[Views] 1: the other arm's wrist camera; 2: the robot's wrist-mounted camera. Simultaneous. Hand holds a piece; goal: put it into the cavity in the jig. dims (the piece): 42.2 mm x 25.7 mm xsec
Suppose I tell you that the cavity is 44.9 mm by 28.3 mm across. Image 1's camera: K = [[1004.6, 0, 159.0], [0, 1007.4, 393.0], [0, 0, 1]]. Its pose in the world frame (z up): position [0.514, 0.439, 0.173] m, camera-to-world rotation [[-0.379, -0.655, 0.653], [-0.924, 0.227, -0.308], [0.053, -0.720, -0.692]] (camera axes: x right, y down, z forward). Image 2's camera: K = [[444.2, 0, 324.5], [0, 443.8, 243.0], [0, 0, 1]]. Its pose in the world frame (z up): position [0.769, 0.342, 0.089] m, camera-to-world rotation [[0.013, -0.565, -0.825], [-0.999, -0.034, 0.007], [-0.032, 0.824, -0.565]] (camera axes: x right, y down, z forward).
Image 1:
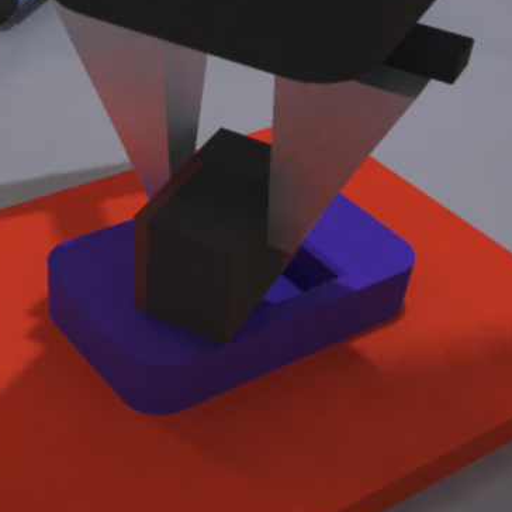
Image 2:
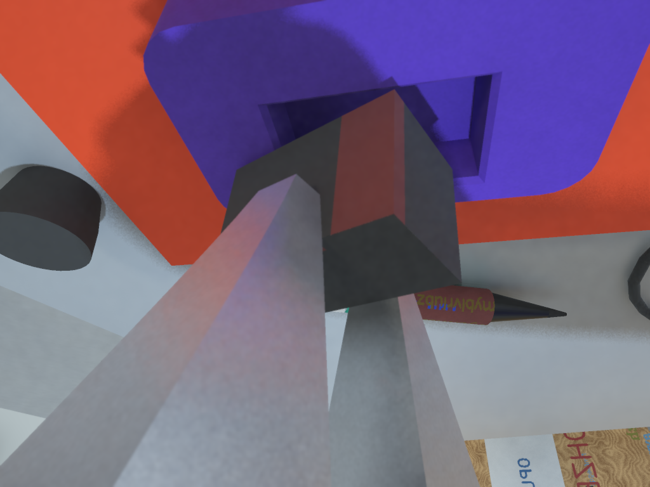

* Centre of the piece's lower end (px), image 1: (219, 277)
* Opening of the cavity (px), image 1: (241, 270)
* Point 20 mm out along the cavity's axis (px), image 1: (249, 205)
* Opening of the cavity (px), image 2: (380, 147)
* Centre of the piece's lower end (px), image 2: (341, 169)
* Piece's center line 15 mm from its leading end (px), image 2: (336, 223)
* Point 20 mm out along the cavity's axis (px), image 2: (384, 218)
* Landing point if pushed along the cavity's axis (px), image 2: (341, 160)
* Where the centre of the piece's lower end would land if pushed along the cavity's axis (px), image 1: (218, 286)
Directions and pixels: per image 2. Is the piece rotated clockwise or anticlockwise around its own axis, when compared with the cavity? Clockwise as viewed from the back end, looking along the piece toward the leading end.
Anticlockwise
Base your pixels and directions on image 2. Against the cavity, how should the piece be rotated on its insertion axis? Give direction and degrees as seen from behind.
Clockwise 26.3°
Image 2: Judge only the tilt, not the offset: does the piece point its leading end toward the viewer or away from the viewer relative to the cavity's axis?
Toward
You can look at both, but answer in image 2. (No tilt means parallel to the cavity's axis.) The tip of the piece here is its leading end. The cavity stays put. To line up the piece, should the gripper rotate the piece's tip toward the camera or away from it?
Rotate the tip 2.4° away from the camera.
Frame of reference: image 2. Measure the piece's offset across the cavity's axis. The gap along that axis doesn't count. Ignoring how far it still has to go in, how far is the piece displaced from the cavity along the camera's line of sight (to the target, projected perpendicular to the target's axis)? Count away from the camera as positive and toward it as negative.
+3.7 mm
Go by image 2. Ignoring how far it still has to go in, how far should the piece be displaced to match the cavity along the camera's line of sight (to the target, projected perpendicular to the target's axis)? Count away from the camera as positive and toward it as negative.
-3.7 mm
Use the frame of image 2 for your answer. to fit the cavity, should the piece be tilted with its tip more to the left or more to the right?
left
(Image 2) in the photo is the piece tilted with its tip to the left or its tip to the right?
right
